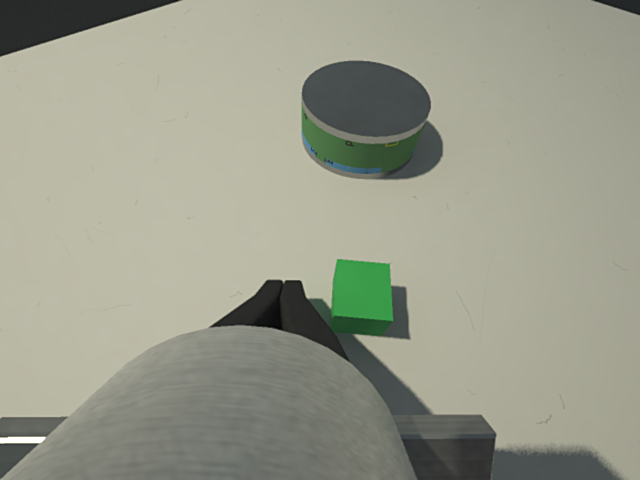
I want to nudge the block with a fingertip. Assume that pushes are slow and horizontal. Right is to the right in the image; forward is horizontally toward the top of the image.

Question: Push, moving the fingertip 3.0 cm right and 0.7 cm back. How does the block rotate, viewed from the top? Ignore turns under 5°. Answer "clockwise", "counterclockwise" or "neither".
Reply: counterclockwise

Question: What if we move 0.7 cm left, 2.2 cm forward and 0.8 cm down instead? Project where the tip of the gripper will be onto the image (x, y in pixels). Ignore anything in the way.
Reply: (273, 265)

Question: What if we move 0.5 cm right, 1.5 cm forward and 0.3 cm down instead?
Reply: (296, 274)
